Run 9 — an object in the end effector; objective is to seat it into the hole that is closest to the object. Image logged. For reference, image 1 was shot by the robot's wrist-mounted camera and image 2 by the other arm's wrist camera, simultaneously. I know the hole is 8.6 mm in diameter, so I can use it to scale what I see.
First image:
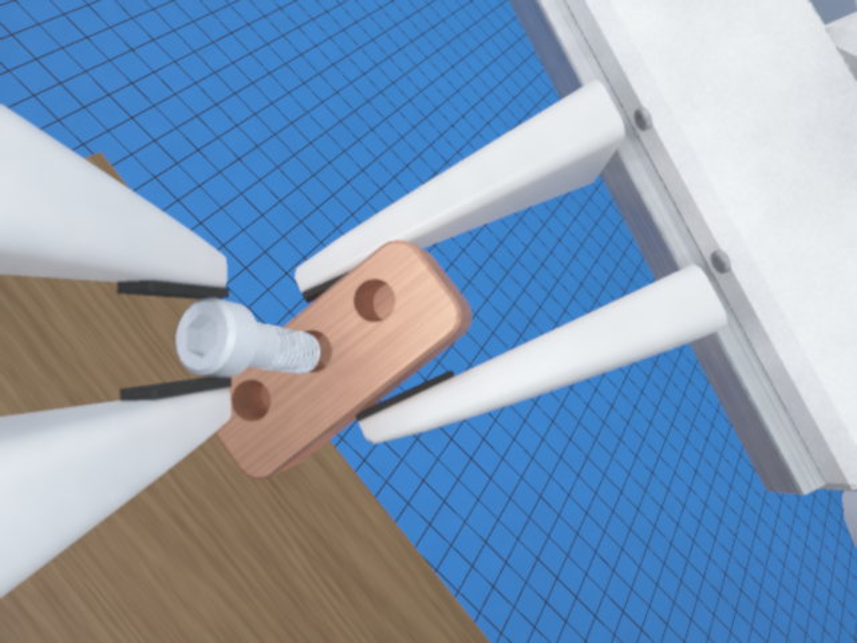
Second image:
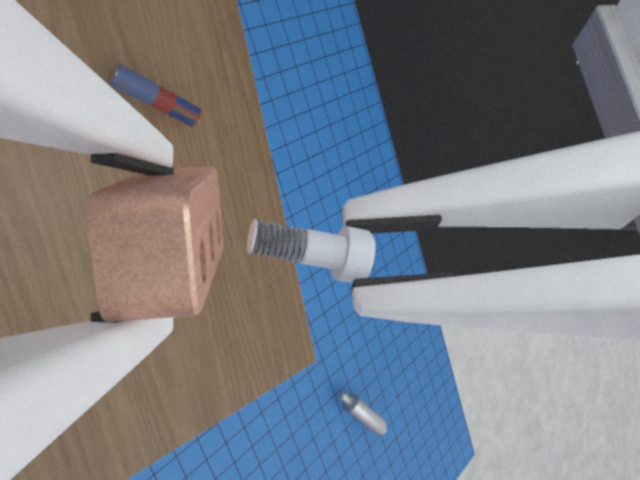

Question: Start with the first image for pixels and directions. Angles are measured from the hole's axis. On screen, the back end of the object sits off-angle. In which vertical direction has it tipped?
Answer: Up

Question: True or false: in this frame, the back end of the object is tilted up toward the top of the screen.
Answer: True

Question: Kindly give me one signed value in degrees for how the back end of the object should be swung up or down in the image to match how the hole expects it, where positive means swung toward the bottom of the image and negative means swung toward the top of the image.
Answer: +10°

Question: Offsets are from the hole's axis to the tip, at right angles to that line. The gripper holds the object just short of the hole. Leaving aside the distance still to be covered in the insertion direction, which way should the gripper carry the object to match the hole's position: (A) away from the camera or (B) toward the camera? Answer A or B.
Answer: A

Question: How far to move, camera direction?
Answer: 1.6 mm away from the camera.

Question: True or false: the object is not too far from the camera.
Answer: True

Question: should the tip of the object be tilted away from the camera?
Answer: yes

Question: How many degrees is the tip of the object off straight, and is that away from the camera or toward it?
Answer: 15°, toward the camera

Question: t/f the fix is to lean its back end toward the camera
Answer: true
